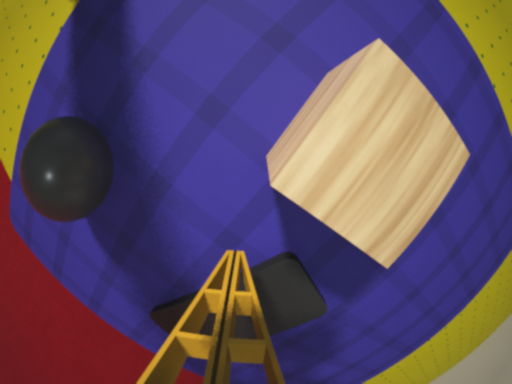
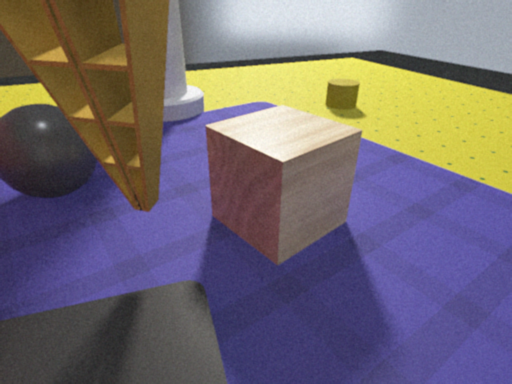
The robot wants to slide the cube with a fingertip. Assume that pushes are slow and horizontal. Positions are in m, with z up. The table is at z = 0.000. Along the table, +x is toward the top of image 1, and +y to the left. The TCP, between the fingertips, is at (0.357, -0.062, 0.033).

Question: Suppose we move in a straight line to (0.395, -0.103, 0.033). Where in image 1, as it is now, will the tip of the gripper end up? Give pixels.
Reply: (329, 180)

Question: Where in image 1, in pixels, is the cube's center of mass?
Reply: (359, 152)

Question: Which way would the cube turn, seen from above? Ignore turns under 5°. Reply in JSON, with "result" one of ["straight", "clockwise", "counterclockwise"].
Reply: {"result": "straight"}
